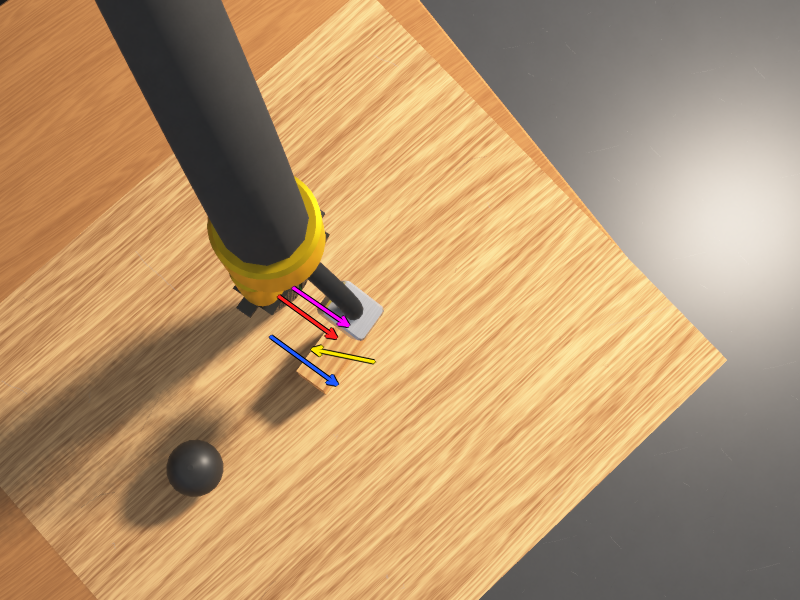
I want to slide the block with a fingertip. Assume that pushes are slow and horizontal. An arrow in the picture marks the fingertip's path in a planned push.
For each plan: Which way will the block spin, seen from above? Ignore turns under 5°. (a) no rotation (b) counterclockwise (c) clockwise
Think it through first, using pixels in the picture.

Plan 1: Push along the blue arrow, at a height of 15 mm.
Center of mass: (332, 355)
Path: (271, 336) to (336, 384)
Looking along the push, its line passes 16 mm right of the center of mass.
Pushing on the right turns it counterclockwise.
Answer: b
